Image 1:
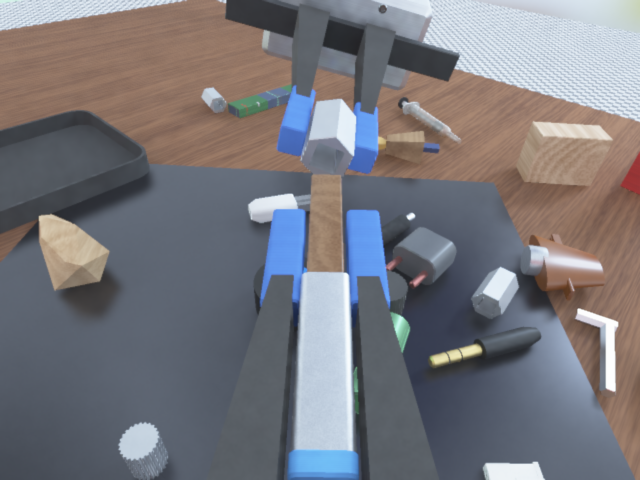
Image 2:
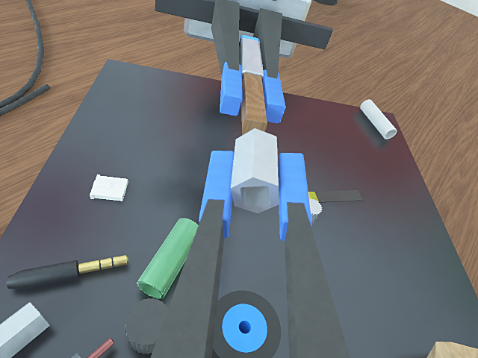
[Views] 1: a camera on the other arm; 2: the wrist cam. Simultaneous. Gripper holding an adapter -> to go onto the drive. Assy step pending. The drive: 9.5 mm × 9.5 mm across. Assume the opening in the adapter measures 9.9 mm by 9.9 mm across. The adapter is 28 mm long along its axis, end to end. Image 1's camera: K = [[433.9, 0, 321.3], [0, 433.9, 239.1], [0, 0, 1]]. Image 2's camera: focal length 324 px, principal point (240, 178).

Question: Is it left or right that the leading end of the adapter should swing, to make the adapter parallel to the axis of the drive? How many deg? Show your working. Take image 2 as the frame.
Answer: Leading end at (257, 146)
20 mm back along its center line: (256, 180)
If it were straight, that would be at (259, 181)
The difference has a component of 3.7 px left
At about 2.69 px/mm, that's 3.7 / 2.69 = 1.4 mm
Its back end leans asin(1.4 / 20) = 4° that way, so its leading end points right
Answer: 4 deg left
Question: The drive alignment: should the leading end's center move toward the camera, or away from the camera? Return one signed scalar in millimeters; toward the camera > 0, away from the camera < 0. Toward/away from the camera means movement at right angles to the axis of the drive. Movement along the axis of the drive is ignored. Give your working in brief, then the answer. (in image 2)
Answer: Image 2: leading end at (257, 146), drive at (254, 130)
Image 1: leading end at (326, 158), drive at (326, 186)
Let g be the gap along the axis, d the offset away from image 2's camera, and s the offset to the right in image 2
s ≈ 0.6 mm
In image 2 it looks 6.8 mm out along the axis: 0.6 g + 0.8 d = 6.8
In image 1 it looks 9.6 mm out along the axis: 0.6 g - 0.76 d + 0.25 s = 9.6
Solving: g = 13.6 mm, d = -1.7 mm
Answer: -1.7
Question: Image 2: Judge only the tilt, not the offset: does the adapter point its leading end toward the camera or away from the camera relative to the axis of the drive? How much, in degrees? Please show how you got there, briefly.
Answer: Leading end at (257, 146)
20 mm back along its center line: (256, 180)
If it were straight, that would be at (259, 181)
The difference has a component of 0.7 px toward the camera
At about 1.87 px/mm, that's 0.7 / 1.87 = 0.4 mm
Its back end leans asin(0.4 / 20) = 1° that way, so its leading end points away from the camera
Answer: 1 deg away
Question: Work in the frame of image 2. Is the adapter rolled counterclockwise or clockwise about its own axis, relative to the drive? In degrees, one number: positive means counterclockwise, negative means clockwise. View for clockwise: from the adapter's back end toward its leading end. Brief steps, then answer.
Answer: Across its leading end, its midline runs from (237, 147) to (277, 145)
Matched to the drive, that would run from (237, 142) to (276, 150)
So it's rolled about 20° counterclockwise
Answer: 20
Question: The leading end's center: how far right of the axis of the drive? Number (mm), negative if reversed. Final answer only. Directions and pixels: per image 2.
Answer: 0.6
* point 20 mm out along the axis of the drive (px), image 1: (326, 153)
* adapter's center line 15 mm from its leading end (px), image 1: (329, 136)
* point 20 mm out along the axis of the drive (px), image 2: (256, 159)
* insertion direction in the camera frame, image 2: [-0.01, -0.71, 0.70]
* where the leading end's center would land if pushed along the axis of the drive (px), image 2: (255, 126)
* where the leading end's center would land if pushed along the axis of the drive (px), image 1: (326, 182)
